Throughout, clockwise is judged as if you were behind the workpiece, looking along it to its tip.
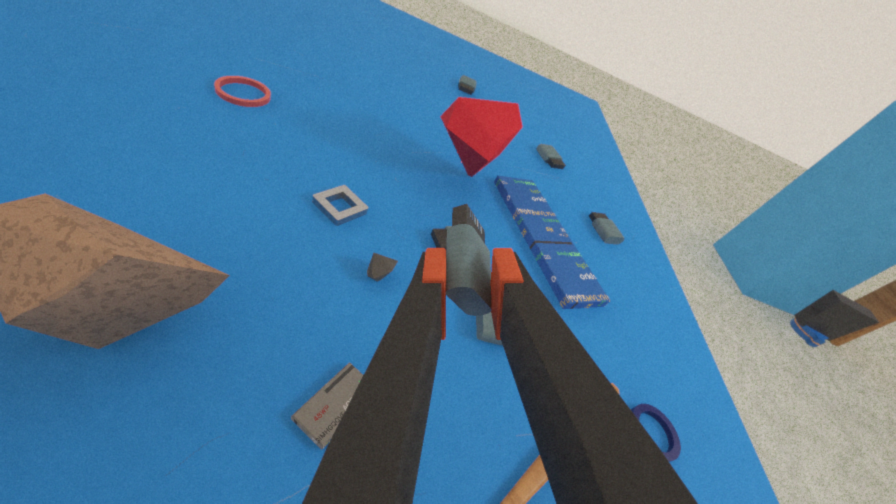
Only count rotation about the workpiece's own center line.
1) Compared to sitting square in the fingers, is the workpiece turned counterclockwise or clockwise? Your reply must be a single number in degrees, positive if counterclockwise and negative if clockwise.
+26
